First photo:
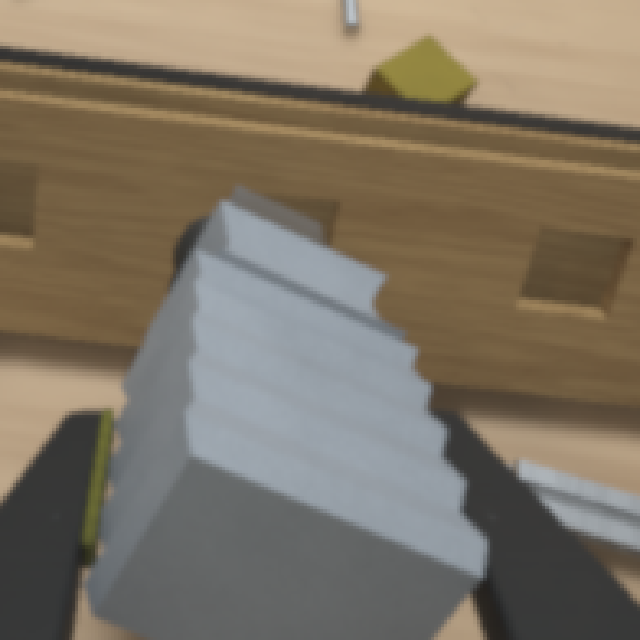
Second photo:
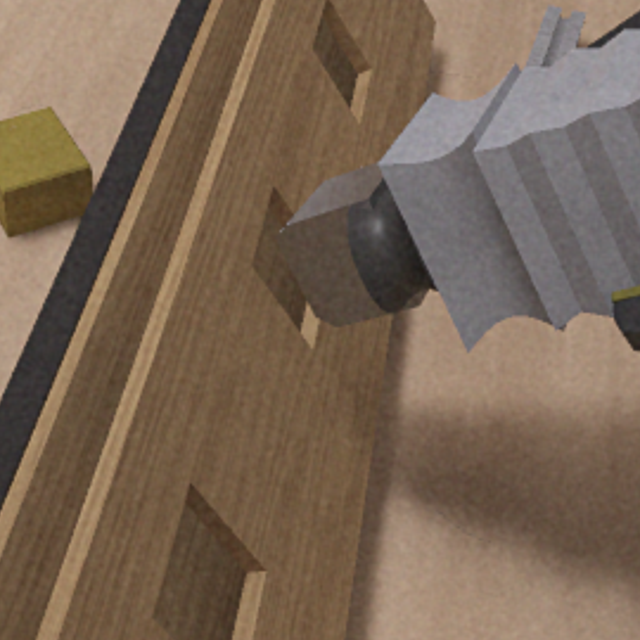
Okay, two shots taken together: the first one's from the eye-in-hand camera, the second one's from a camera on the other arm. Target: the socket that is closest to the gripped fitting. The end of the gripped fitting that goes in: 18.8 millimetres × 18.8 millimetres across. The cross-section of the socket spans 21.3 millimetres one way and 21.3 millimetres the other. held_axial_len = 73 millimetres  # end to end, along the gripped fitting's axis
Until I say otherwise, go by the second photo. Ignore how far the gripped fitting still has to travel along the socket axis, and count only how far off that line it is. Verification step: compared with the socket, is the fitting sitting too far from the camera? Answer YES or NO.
NO

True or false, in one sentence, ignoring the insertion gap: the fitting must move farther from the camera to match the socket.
True, it must move farther from the camera.

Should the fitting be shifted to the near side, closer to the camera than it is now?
No

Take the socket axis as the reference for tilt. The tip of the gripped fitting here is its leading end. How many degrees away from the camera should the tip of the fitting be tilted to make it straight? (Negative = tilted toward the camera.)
-1.8°

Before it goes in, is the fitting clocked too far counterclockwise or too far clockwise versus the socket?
clockwise

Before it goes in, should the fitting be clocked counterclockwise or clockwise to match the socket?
counterclockwise

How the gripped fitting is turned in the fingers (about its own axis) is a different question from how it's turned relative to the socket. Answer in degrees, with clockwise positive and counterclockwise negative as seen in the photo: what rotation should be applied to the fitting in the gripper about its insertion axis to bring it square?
-26.2°

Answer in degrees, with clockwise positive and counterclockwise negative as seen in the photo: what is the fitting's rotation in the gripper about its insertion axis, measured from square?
+26.2°

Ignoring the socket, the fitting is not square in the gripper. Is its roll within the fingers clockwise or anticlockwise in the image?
Clockwise
